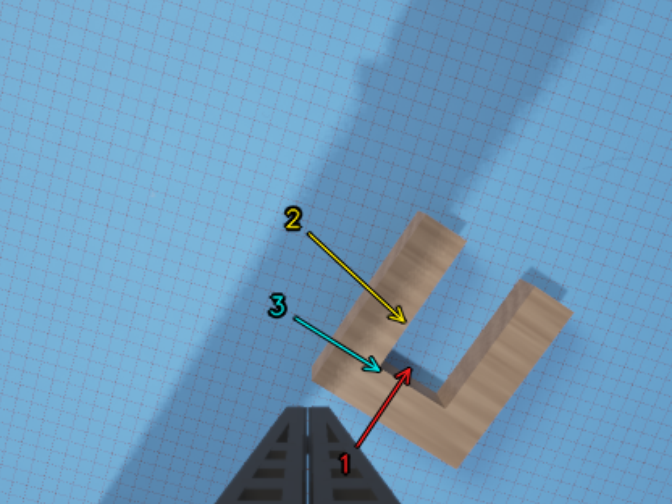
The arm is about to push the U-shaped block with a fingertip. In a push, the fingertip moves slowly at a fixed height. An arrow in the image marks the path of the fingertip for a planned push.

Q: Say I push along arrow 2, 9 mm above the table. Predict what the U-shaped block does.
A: It slides along with almost no turn.
